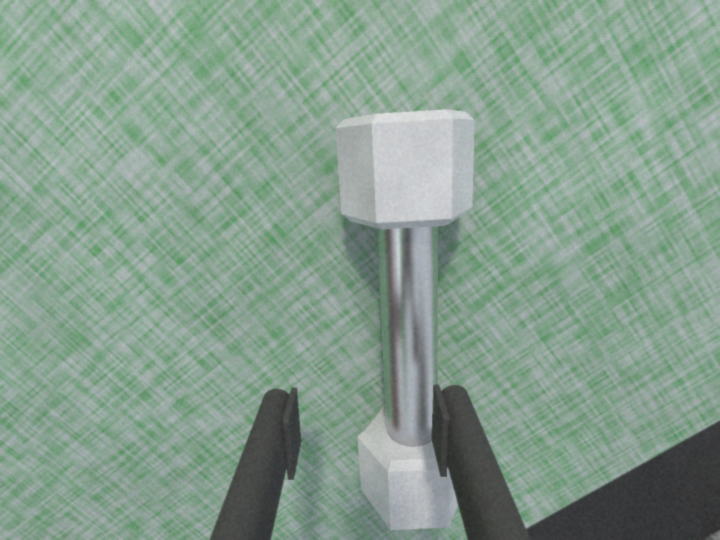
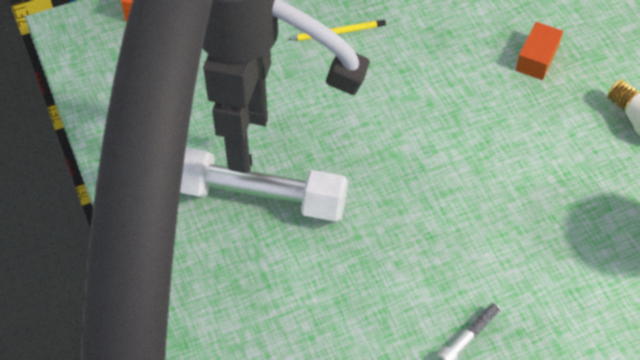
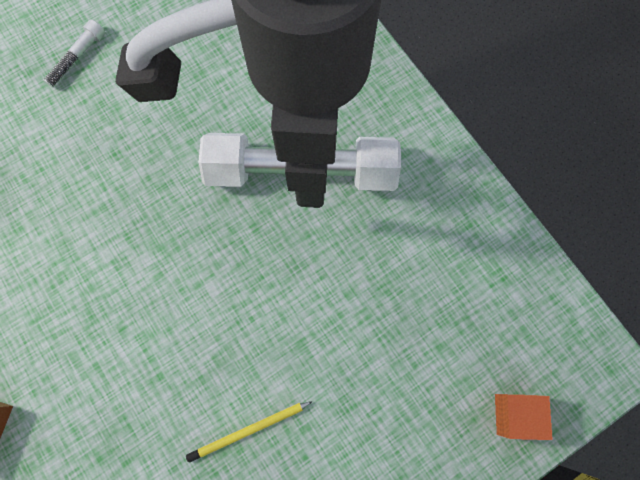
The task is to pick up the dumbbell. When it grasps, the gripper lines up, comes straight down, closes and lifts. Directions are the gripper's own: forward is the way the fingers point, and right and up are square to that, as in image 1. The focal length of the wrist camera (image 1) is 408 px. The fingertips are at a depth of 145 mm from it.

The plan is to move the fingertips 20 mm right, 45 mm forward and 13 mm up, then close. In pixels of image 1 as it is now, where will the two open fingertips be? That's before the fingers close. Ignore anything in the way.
(356, 325) and (460, 322)

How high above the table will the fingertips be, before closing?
15 mm

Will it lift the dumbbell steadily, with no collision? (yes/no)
yes

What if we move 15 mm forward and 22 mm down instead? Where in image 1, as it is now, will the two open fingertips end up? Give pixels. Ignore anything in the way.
(308, 437) and (424, 435)

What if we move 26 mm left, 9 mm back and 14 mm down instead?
(224, 466) and (360, 463)
